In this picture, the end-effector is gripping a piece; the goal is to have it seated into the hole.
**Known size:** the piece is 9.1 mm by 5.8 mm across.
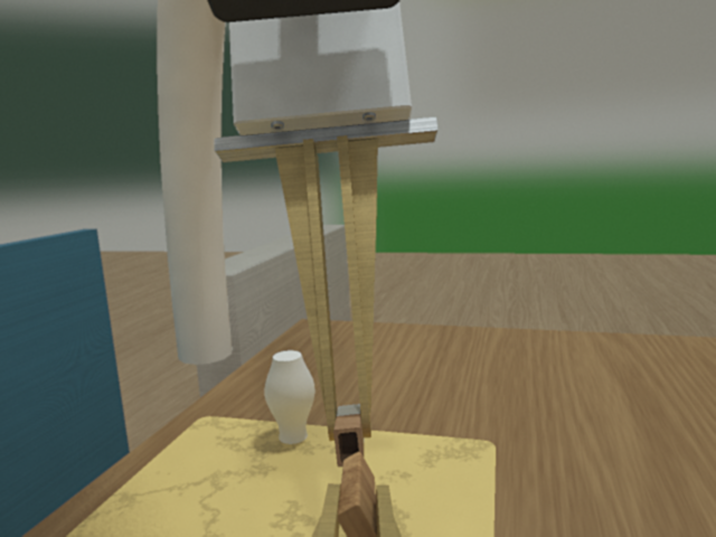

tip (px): (359, 470)
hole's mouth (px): (348, 447)
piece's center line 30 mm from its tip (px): (357, 519)
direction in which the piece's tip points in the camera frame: [0.01, 0.01, 1.00]
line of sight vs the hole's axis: 18 deg
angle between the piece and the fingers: 0 deg
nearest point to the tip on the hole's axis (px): (346, 471)
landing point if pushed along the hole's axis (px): (359, 446)
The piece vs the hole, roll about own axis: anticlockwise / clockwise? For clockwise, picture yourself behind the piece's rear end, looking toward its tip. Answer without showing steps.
anticlockwise
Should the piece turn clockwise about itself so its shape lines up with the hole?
yes
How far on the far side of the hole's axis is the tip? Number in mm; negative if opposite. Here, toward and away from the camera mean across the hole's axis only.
-1
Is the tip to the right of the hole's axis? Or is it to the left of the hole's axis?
right
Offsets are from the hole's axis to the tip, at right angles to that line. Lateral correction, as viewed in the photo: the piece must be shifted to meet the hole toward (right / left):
Left
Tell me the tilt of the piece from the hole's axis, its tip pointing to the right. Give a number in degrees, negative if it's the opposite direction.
0
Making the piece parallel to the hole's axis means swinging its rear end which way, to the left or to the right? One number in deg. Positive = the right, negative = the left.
0
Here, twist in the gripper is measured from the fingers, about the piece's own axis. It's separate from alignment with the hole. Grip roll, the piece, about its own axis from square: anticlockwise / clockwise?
anticlockwise
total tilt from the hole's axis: 0 deg
